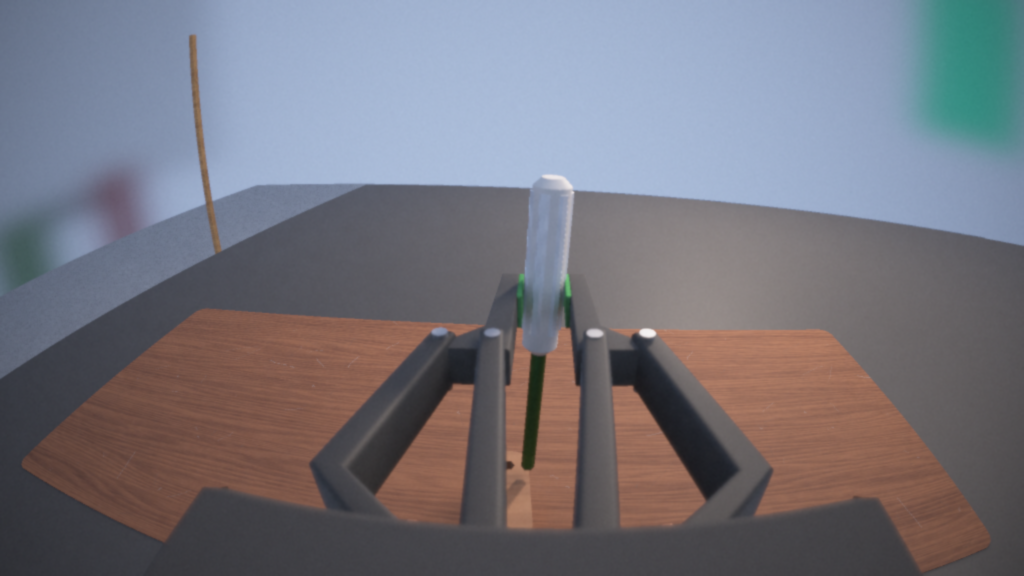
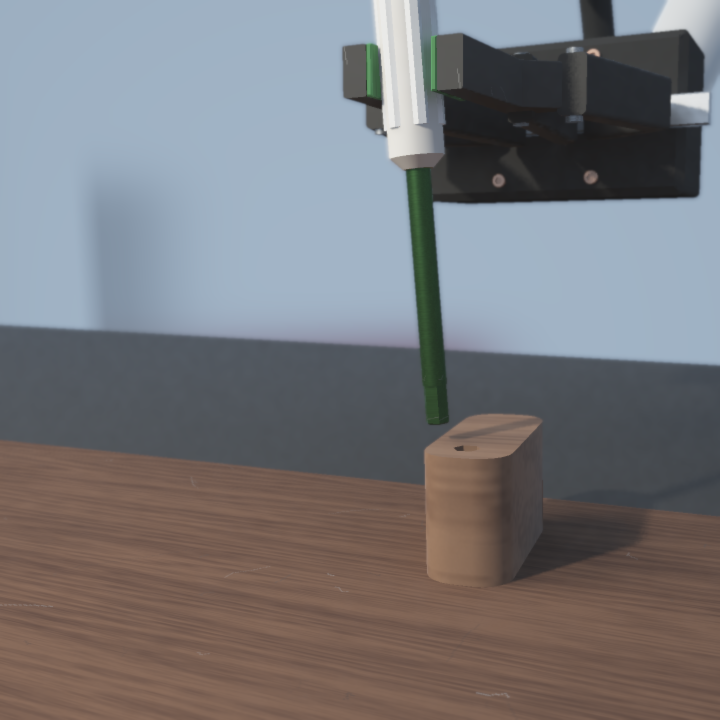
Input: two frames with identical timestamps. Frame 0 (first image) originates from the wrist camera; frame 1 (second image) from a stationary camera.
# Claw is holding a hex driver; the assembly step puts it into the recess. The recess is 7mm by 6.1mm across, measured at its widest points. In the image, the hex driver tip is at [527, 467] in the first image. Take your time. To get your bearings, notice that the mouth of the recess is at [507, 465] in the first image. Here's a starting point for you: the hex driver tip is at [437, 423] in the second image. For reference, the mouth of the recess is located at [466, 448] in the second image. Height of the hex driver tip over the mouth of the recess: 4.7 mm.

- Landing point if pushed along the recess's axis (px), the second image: [438, 441]
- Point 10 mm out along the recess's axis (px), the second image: [466, 408]
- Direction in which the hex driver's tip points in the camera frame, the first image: [-0.05, 0.93, 0.37]

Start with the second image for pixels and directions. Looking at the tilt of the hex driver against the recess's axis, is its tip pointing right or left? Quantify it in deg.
3° right
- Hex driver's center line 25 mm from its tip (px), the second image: [430, 325]
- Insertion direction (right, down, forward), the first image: [0.01, 0.92, 0.38]
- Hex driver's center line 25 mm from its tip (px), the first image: [531, 426]
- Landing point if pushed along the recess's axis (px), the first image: [527, 473]
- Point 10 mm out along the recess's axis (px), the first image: [507, 450]

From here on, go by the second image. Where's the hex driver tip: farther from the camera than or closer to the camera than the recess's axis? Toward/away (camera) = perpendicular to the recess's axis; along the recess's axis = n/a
Farther

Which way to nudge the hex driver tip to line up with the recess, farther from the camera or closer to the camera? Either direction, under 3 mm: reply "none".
Closer

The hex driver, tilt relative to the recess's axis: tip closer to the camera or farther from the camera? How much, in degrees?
0°

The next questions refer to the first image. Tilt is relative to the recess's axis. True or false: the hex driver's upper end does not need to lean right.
true
